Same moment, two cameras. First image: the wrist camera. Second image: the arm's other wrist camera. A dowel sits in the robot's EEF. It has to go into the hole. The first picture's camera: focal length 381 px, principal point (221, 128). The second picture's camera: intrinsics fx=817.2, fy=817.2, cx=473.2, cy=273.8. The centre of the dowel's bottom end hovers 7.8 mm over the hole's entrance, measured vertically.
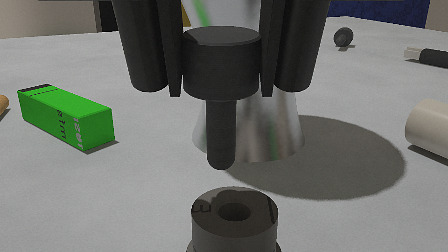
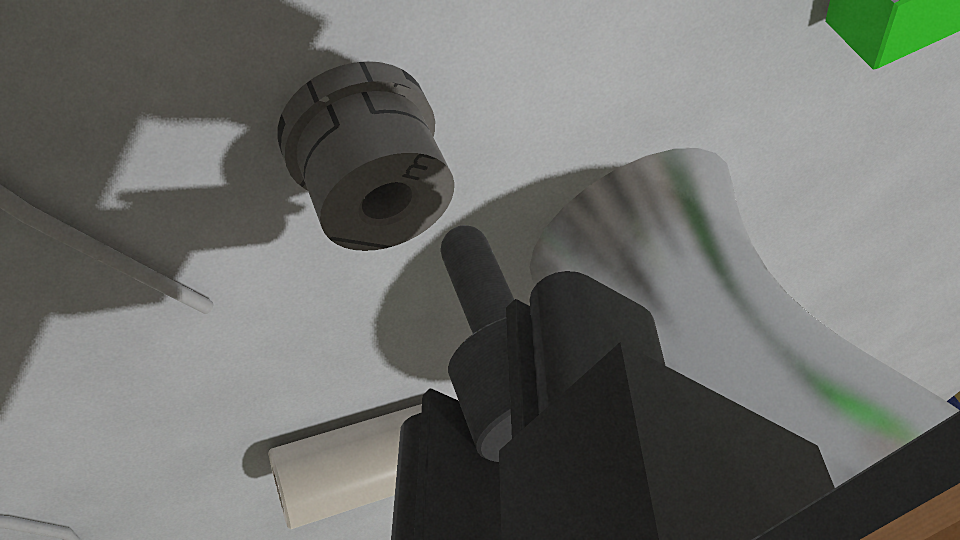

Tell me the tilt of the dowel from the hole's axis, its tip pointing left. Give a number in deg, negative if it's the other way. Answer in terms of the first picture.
0
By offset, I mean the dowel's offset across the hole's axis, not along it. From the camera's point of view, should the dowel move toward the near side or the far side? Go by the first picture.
Toward the near side.
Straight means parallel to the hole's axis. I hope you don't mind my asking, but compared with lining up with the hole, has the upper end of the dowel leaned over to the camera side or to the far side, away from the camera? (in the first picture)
Camera side
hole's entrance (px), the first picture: (234, 209)
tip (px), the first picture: (221, 167)
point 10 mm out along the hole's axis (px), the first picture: (235, 176)
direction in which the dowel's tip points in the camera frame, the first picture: [0.00, 0.89, 0.45]
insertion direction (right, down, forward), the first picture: [0.00, 0.92, 0.39]
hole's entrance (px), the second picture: (388, 204)
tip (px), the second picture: (457, 232)
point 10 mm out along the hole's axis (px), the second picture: (408, 250)
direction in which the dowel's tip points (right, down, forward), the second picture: [-0.33, -0.76, 0.56]
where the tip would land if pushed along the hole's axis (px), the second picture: (440, 197)
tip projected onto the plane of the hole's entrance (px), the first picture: (221, 191)
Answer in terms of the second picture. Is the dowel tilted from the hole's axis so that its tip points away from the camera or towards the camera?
away
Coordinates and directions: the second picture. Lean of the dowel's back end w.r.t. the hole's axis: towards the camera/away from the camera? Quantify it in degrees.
towards, 3°
